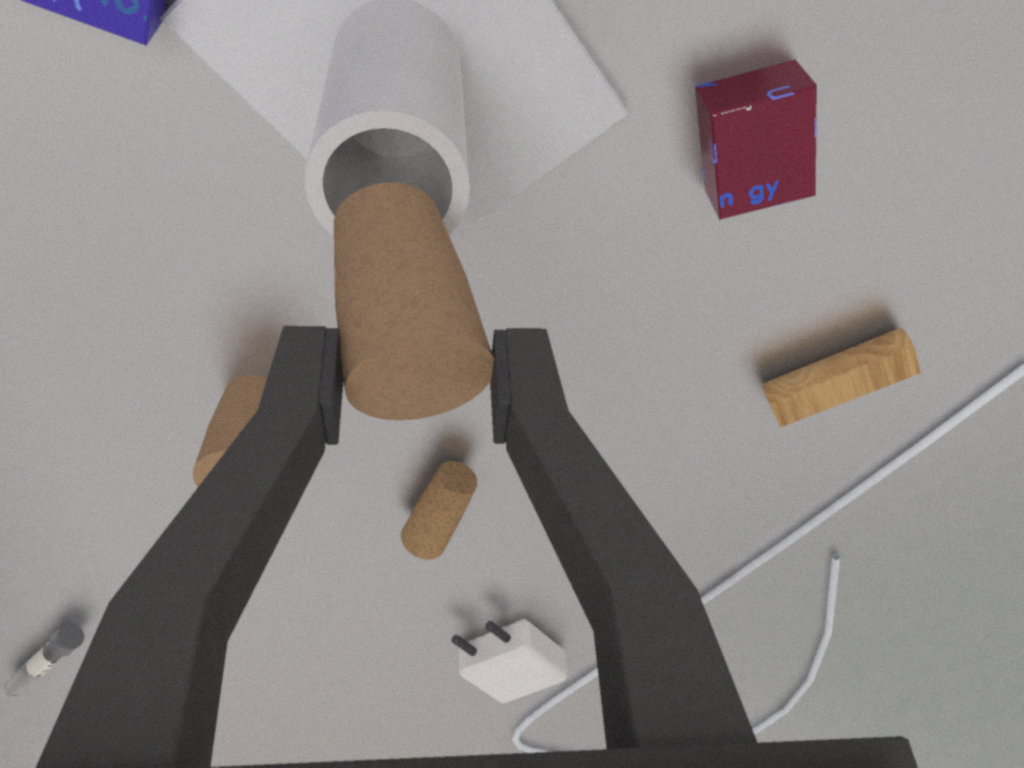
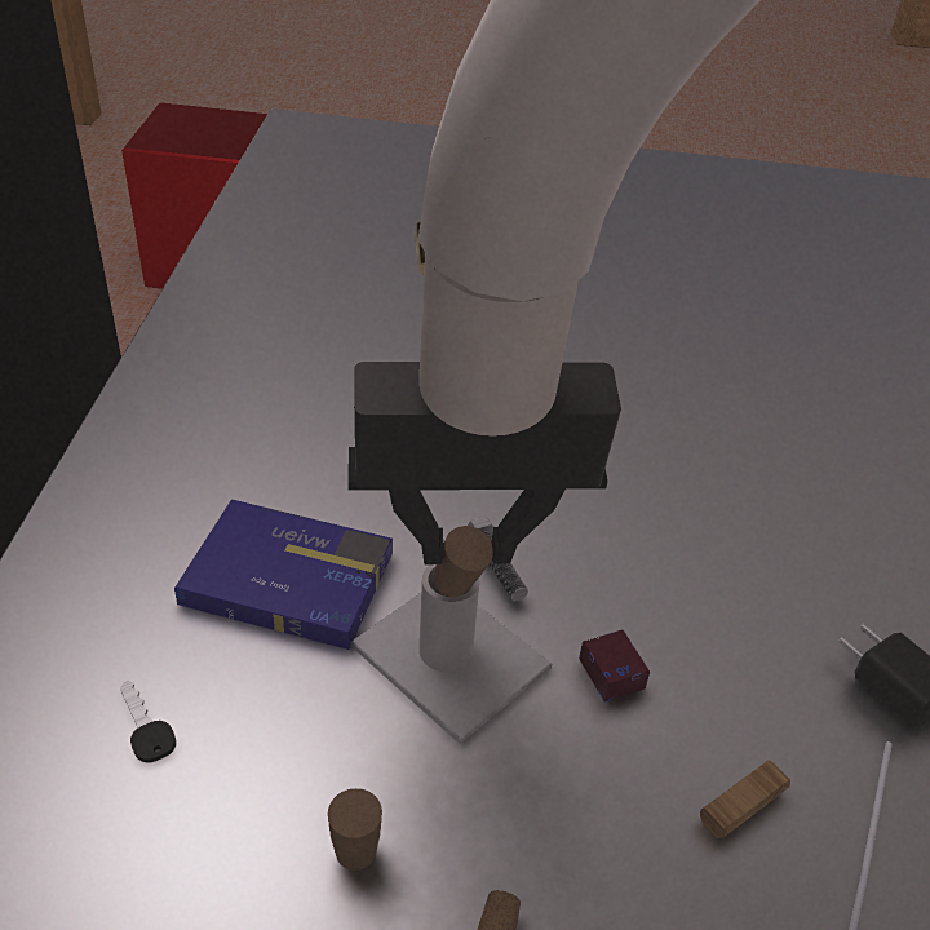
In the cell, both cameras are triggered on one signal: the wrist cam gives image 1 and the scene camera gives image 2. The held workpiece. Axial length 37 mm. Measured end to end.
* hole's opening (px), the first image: (388, 188)
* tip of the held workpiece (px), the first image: (386, 221)
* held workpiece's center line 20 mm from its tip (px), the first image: (404, 302)
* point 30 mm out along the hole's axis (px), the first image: (381, 280)
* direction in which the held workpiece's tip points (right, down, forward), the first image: [-0.24, -0.83, 0.50]
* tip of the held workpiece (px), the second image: (451, 580)
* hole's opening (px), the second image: (450, 579)
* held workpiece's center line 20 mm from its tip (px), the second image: (460, 563)
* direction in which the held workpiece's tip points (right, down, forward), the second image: [-0.26, 0.53, 0.81]
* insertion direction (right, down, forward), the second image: [-0.06, 0.74, 0.67]
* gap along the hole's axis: 4.5 mm
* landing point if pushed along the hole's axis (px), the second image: (450, 585)
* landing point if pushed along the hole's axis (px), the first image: (387, 208)
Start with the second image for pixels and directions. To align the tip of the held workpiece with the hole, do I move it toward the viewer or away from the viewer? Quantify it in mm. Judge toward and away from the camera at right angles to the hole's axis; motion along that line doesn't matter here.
4.4 mm away
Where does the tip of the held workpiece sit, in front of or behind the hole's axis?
in front
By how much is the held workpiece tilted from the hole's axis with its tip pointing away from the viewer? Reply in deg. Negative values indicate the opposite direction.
14
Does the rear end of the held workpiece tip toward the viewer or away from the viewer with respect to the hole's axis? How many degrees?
14° toward
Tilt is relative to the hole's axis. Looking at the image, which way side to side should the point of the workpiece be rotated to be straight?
Right
